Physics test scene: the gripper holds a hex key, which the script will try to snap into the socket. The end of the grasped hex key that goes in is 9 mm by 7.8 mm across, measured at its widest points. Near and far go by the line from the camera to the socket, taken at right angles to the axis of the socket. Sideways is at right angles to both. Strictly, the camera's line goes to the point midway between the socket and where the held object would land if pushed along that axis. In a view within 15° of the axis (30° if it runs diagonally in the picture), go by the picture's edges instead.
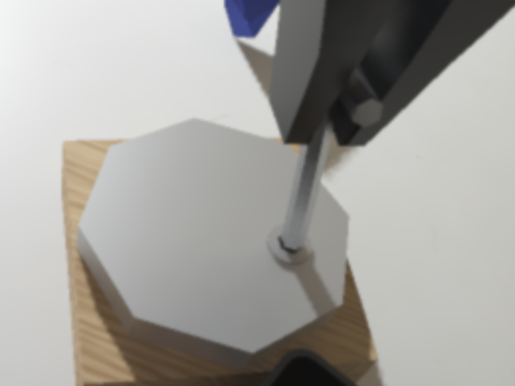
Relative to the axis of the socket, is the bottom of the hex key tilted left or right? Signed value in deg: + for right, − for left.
9
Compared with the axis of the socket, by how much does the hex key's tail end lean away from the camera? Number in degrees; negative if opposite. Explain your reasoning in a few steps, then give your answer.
If it were straight, the hex key would be seen about 41° from end-on
It's seen about 45° from end-on
Its tail end leans 45 - 41 = 4° farther from the camera, so its bottom points closer to the camera
Answer: 4
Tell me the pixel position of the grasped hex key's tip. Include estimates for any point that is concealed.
x=292, y=241
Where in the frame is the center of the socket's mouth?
x=290, y=242
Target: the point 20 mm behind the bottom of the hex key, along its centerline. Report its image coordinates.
x=302, y=199
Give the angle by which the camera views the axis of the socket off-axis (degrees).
41
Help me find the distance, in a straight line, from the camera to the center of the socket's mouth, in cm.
23.8 cm
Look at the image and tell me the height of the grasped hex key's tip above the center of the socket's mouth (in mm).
0.7
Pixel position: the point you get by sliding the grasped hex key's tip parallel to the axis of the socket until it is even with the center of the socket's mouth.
x=291, y=242
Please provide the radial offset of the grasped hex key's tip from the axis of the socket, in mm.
0.7
